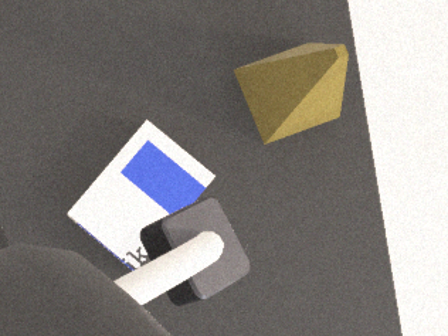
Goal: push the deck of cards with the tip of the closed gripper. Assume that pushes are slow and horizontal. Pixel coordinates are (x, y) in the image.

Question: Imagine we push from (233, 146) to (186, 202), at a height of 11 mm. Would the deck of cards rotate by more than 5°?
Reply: Yes
